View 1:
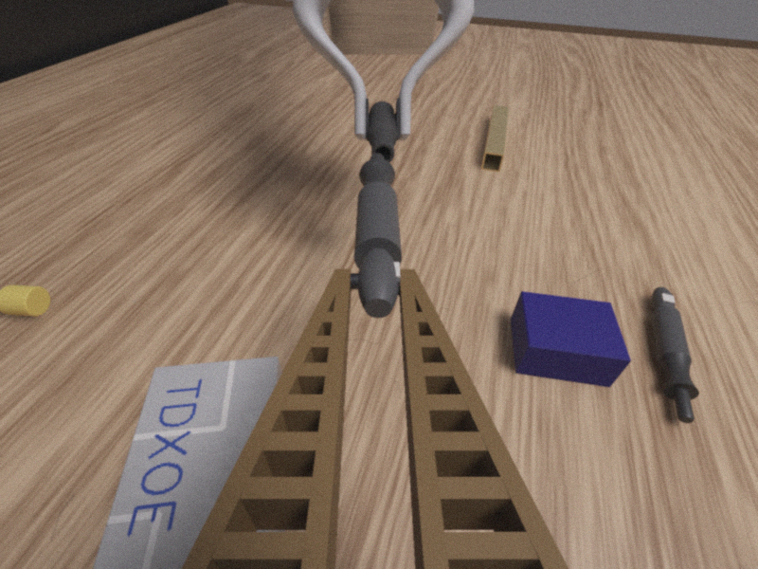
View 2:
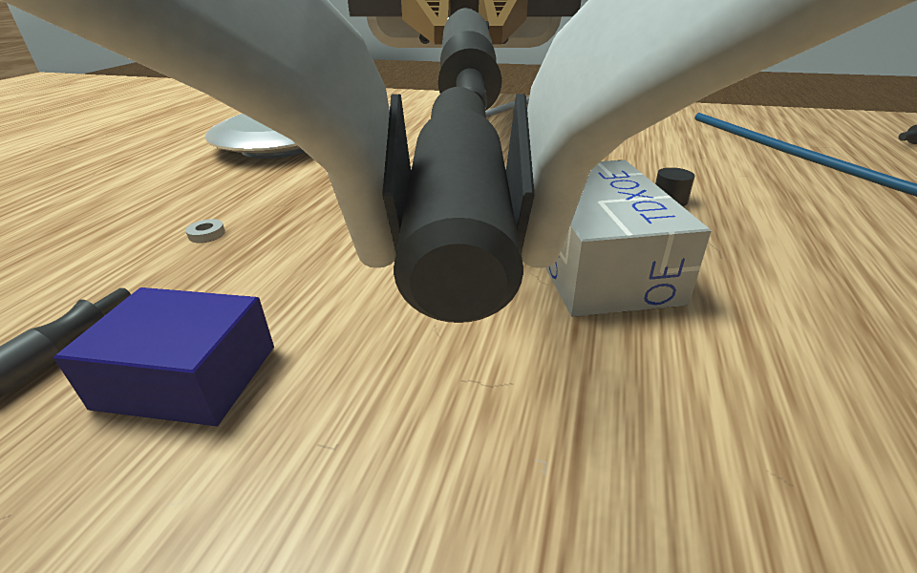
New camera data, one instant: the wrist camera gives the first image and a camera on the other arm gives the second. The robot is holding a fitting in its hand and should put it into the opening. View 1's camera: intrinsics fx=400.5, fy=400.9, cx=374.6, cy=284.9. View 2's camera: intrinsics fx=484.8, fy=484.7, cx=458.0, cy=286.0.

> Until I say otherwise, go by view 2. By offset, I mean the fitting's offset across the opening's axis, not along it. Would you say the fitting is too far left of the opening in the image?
No
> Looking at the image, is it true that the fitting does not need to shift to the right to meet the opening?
Yes
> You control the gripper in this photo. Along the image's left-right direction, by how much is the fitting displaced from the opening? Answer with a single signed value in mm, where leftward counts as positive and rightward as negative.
-2.3 mm
